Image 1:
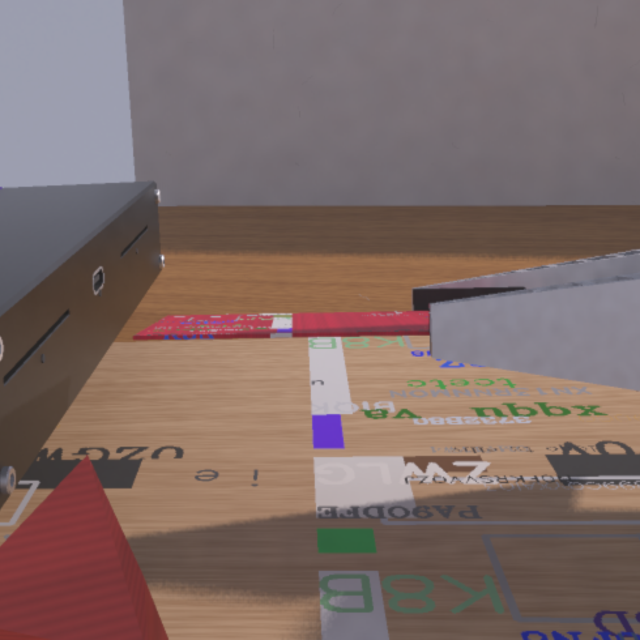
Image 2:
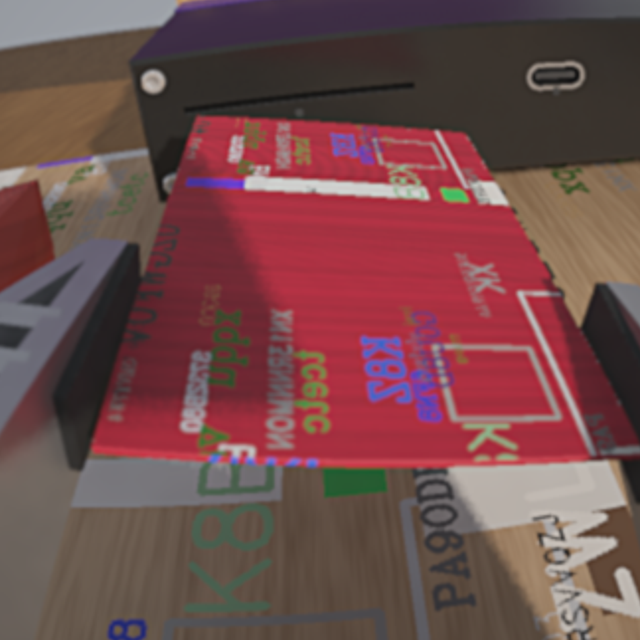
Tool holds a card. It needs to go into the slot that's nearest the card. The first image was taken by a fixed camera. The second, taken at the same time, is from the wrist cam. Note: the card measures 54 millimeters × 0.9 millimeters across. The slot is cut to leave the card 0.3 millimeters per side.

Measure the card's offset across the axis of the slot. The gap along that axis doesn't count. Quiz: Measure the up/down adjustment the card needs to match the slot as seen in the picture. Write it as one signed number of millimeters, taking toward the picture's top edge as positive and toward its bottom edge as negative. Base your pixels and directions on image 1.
-3.0 mm
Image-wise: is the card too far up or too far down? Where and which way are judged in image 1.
Too far up
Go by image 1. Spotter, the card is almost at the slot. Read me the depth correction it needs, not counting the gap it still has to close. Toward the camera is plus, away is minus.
+6.9 mm
